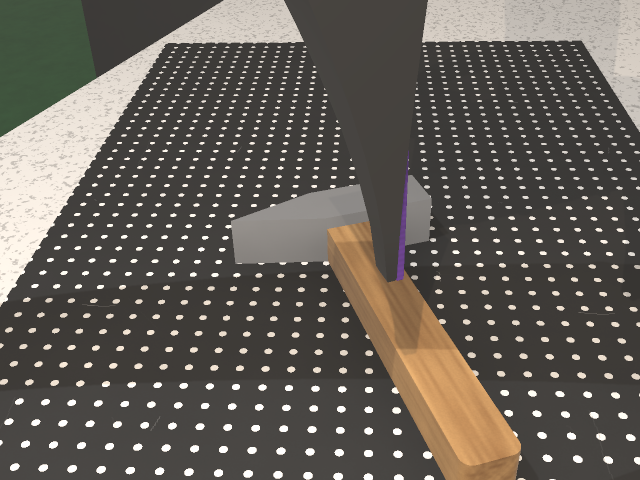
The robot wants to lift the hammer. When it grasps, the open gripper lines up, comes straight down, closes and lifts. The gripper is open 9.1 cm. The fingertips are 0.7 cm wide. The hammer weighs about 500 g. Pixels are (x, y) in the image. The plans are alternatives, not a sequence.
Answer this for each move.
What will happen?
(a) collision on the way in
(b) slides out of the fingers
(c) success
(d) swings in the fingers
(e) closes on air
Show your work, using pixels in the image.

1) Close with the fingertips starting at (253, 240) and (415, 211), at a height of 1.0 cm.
Way in: a finger hits the hammer at (418, 184).
Answer: a

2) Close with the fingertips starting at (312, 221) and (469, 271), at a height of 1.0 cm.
Way in: a finger hits the hammer at (307, 197).
Answer: a
